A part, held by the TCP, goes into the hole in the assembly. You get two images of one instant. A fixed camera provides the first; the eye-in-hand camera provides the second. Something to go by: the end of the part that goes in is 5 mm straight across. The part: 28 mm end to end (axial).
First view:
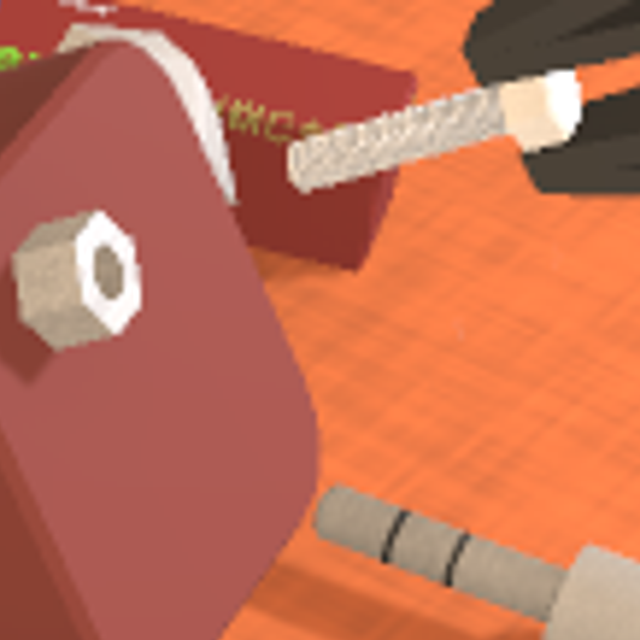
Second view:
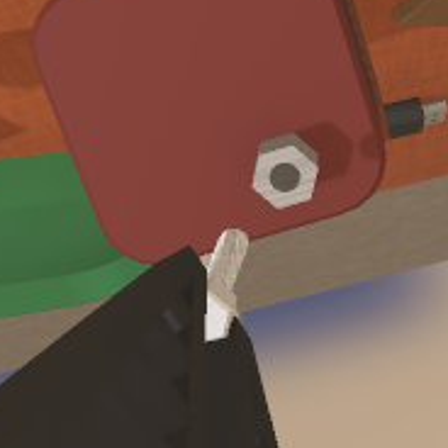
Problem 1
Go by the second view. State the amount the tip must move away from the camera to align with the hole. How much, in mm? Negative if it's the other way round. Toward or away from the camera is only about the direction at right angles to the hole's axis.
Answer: -5.5
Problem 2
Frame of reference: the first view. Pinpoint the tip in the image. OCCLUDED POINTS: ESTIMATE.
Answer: (297, 167)
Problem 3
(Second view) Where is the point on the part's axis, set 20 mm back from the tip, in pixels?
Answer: (211, 295)
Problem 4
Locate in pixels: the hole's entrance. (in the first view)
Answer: (108, 272)
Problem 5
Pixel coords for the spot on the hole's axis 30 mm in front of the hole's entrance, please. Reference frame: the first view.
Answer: (376, 203)
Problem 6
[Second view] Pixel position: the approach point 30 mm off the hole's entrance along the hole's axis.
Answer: (280, 243)
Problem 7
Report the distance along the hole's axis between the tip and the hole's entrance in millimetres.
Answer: 18.5 mm
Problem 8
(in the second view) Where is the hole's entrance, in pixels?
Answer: (285, 177)
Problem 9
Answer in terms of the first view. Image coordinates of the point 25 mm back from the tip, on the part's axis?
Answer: (539, 98)
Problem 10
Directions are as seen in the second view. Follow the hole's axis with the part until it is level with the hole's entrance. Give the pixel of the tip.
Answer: (241, 201)
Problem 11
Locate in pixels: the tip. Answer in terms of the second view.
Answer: (234, 241)
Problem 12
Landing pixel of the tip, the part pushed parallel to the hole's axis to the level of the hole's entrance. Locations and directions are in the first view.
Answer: (136, 210)
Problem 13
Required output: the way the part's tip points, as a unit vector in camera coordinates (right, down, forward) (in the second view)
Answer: [0.10, -0.45, 0.89]
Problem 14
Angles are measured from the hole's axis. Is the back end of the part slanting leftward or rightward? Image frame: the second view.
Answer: It slants leftward.
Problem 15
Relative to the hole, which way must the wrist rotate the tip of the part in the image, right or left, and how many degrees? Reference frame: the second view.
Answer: Left, 6 degrees
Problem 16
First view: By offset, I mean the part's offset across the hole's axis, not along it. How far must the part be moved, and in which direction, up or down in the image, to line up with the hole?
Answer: 5.1 mm down
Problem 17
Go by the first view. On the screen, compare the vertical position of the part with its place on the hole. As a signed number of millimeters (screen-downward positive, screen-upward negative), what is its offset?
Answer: -5.1 mm
